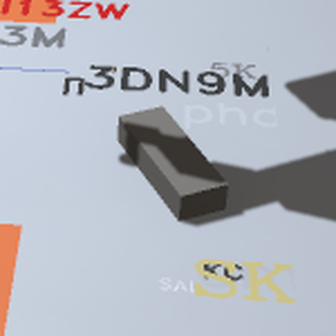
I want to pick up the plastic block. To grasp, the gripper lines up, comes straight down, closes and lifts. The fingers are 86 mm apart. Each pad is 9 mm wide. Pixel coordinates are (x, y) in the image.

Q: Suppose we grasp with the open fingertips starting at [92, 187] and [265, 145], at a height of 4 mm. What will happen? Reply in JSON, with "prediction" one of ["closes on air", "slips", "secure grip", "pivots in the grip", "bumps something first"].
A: {"prediction": "secure grip"}
